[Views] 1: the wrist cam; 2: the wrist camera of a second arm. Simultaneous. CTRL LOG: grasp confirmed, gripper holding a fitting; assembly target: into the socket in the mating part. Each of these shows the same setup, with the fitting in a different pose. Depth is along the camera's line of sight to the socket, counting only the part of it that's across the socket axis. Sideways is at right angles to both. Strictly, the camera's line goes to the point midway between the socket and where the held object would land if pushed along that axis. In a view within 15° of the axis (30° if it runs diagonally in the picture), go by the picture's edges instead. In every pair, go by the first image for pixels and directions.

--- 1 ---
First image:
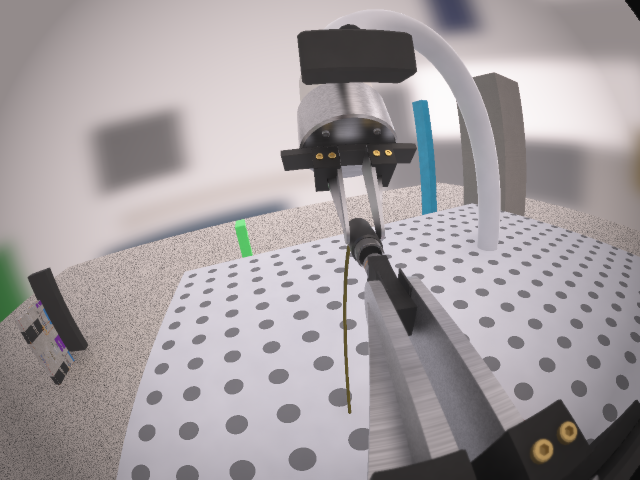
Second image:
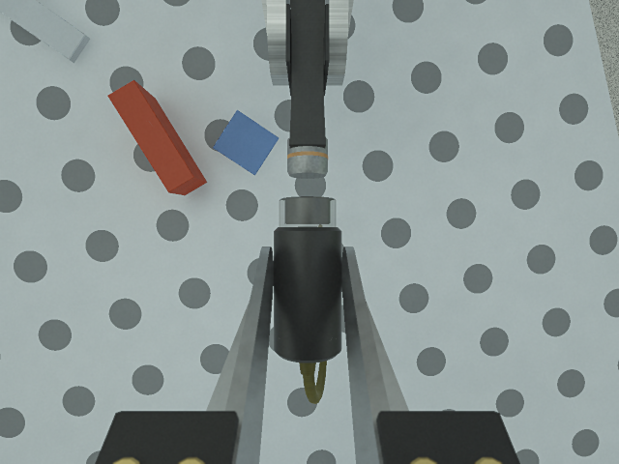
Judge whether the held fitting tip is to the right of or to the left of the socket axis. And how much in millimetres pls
0.0 mm
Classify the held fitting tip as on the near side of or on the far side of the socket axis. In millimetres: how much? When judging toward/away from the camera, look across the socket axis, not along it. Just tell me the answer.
0.0 mm

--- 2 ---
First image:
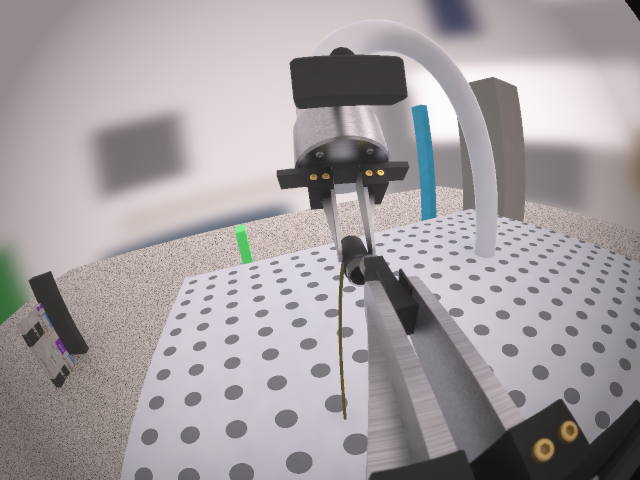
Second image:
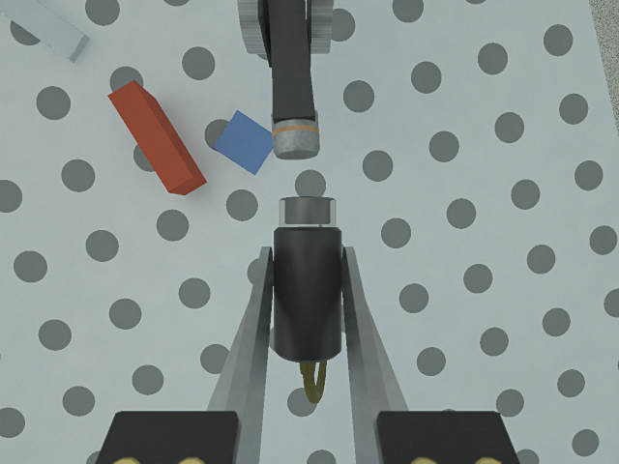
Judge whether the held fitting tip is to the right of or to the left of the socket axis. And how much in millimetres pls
6.6 mm right
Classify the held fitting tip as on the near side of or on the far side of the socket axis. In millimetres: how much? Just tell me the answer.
10.7 mm to the near side

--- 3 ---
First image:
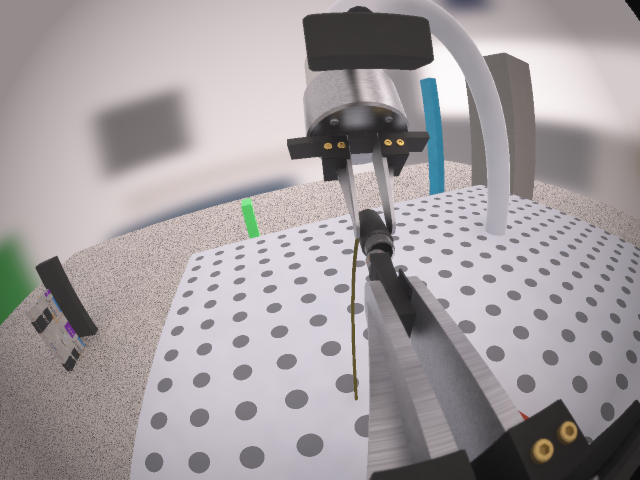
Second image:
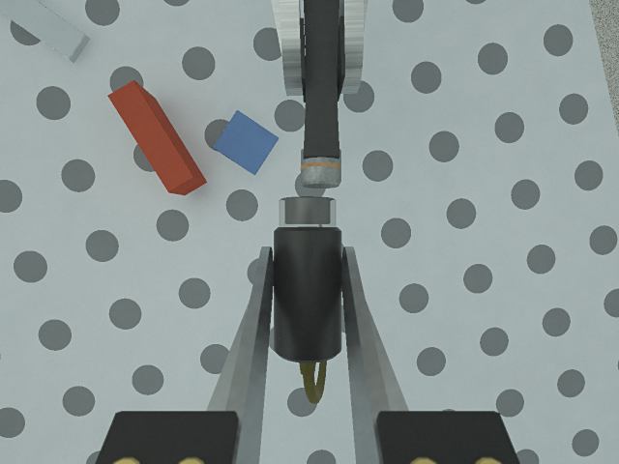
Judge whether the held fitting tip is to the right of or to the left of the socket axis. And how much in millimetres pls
3.6 mm left

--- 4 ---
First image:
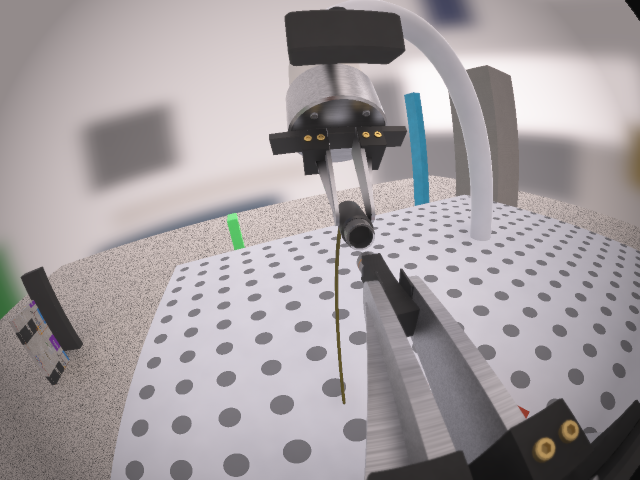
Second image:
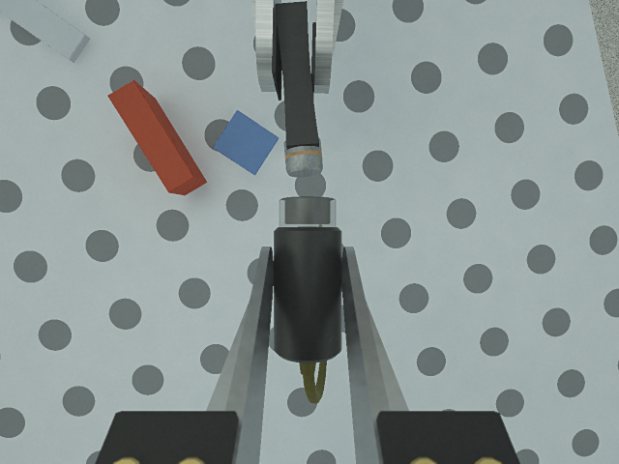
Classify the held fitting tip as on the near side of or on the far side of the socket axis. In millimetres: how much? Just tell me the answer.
8.5 mm to the far side

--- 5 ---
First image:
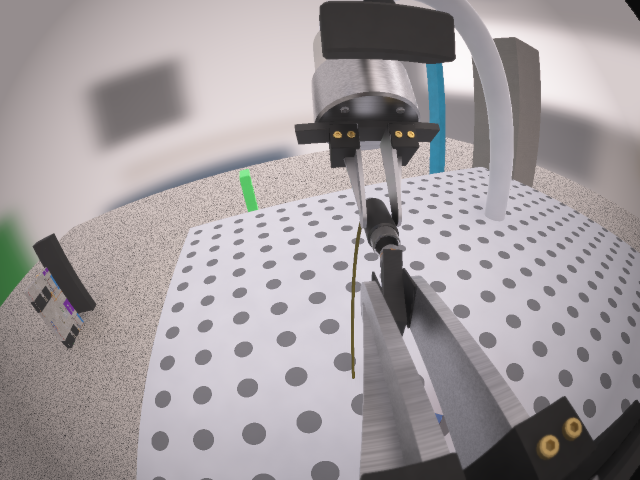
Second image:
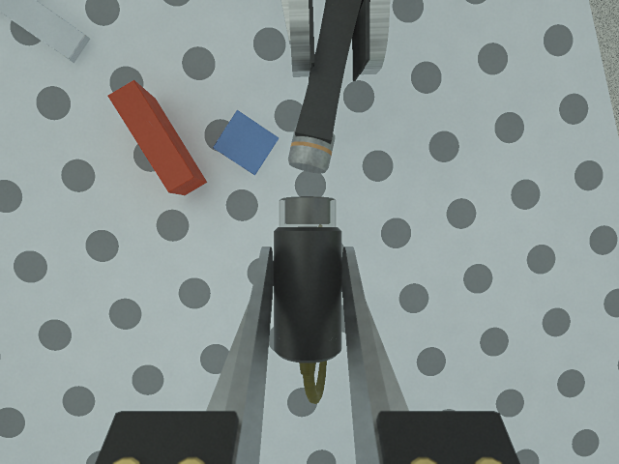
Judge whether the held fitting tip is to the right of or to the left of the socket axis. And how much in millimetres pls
0.9 mm right
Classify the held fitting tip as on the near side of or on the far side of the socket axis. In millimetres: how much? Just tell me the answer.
1.8 mm to the near side

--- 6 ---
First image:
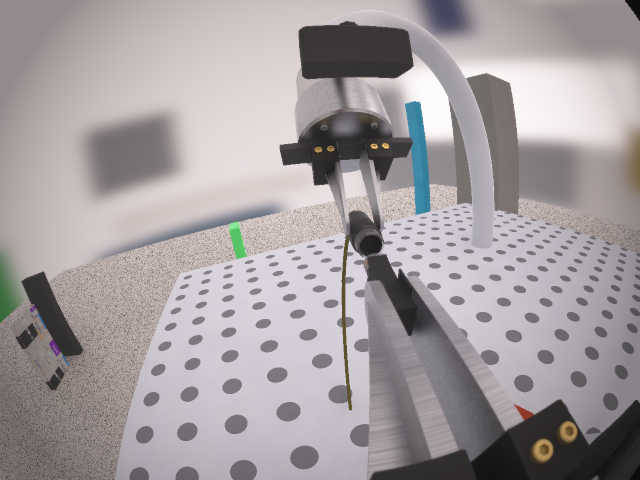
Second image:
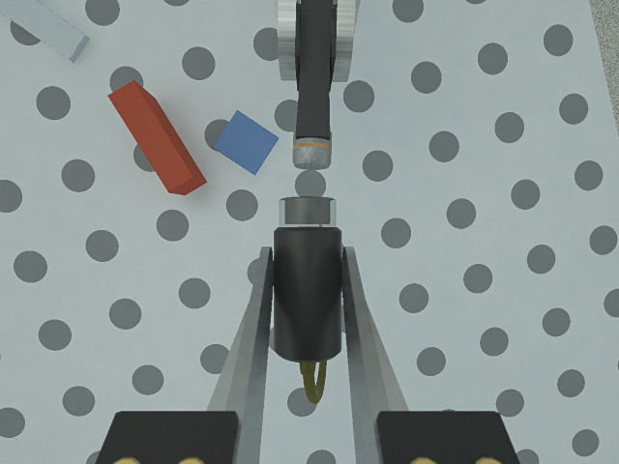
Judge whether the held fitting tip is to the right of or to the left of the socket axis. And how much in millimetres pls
0.8 mm left
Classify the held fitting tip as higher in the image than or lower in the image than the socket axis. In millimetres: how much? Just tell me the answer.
4.8 mm lower
